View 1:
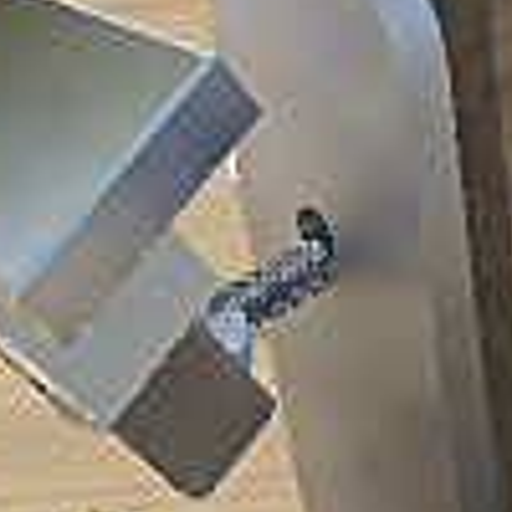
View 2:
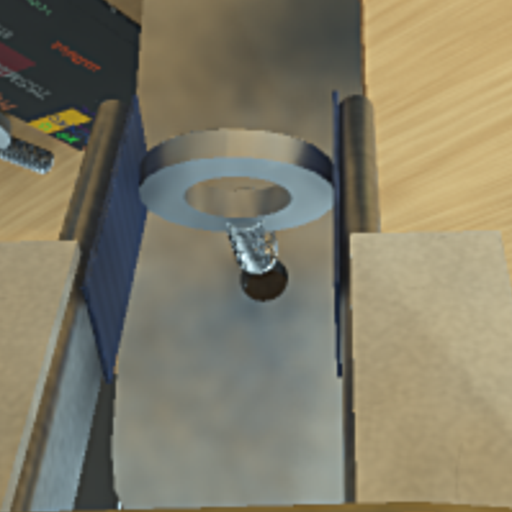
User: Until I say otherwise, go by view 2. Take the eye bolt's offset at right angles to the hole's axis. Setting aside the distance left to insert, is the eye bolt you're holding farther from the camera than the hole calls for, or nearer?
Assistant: Farther
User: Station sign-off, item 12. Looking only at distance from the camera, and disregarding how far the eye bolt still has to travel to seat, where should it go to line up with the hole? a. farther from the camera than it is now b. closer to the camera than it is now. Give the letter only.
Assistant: b
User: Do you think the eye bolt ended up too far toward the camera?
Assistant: No
